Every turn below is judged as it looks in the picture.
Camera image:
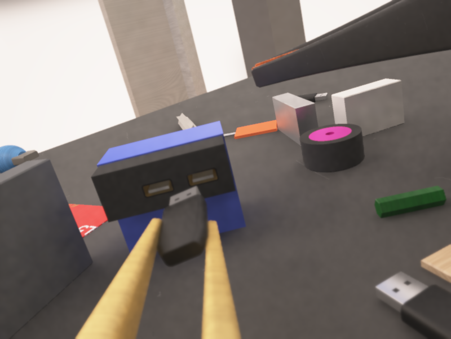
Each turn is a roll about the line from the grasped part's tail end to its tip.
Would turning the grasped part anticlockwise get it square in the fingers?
No

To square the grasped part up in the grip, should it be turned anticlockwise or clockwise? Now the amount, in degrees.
26 degrees clockwise
